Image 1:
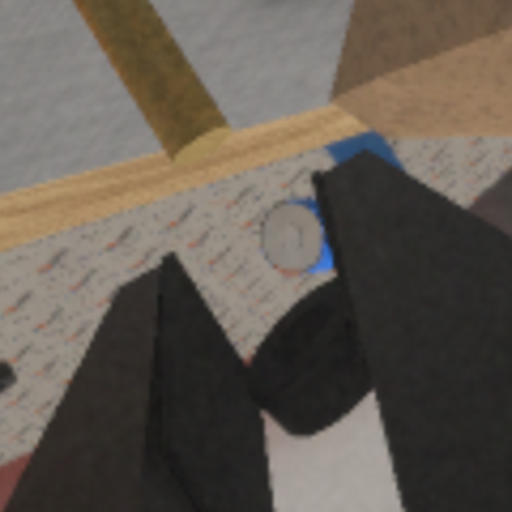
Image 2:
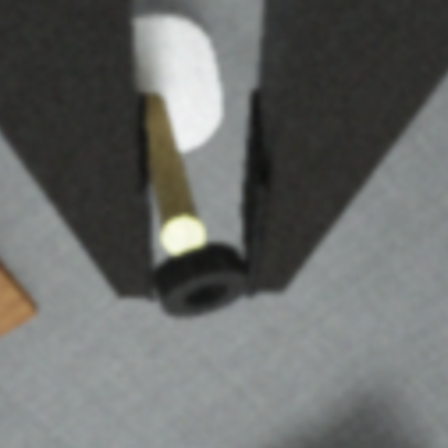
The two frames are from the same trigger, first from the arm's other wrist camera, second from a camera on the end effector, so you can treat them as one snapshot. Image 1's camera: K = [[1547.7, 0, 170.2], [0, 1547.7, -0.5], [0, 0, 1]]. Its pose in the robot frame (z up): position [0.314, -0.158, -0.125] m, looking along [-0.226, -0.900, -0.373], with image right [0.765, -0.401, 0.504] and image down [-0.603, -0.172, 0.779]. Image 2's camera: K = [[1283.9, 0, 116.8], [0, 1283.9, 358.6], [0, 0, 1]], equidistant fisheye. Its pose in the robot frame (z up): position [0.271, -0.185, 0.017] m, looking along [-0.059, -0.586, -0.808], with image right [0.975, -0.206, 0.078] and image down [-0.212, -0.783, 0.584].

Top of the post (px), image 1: x=202, y=146
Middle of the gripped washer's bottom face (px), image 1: x=300, y=333
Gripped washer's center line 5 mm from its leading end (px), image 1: x=339, y=371
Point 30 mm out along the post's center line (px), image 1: x=373, y=418
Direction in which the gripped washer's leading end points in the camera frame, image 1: [-0.70, -0.70, -0.14]
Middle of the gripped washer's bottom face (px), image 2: x=195, y=264
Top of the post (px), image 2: x=183, y=236
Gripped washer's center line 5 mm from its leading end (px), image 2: x=205, y=293
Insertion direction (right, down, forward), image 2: [-0.08, -0.58, 0.81]
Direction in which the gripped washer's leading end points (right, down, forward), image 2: [-0.25, -0.89, 0.38]
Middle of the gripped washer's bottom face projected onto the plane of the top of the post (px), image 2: x=179, y=197
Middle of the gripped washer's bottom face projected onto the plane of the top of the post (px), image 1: x=177, y=135

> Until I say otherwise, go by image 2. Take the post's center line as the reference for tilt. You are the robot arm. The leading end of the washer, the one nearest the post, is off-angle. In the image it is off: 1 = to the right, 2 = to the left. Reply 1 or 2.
2

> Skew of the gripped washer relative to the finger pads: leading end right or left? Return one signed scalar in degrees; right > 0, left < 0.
-13

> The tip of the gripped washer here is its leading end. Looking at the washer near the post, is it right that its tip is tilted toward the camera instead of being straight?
Yes

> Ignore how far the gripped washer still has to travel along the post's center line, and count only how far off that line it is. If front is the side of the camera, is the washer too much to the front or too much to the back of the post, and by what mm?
Too much to the front, 8 mm.

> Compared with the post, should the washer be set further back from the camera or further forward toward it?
Further back
